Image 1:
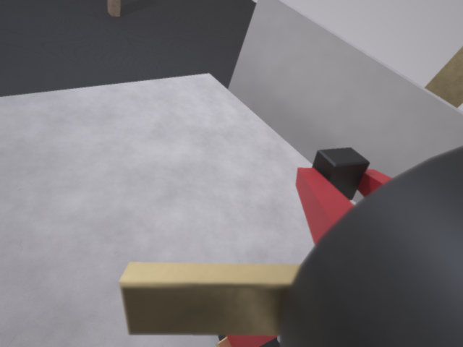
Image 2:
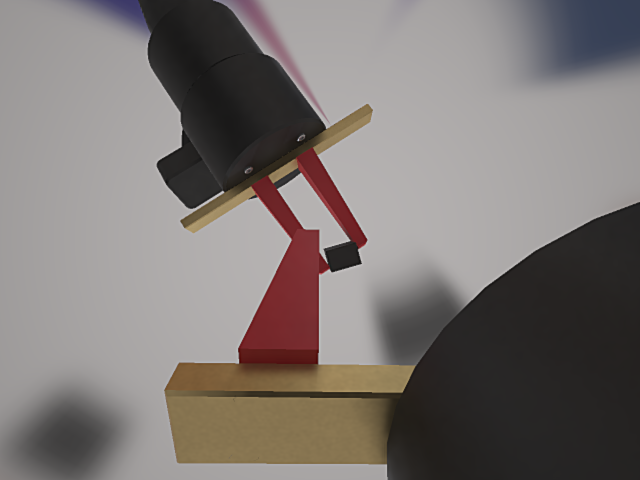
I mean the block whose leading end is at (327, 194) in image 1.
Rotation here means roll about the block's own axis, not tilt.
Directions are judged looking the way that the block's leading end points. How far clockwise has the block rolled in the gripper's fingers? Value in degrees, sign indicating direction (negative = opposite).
-17.5
